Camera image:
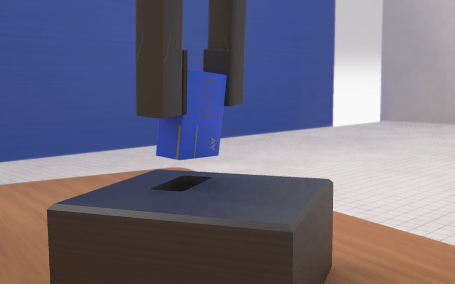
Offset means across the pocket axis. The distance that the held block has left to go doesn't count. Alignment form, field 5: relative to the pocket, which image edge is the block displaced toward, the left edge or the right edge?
Right edge
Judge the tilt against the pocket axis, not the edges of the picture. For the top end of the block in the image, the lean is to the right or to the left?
right
